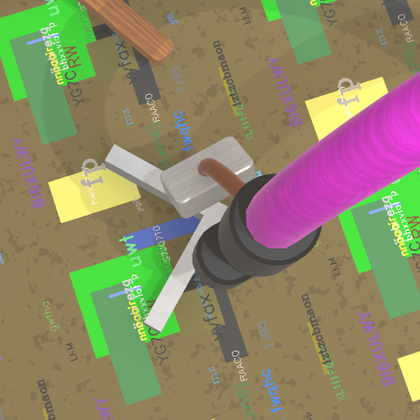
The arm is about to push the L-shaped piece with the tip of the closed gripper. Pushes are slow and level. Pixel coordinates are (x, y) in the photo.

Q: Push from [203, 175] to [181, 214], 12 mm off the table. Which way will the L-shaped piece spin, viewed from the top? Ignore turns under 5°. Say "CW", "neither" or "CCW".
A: neither
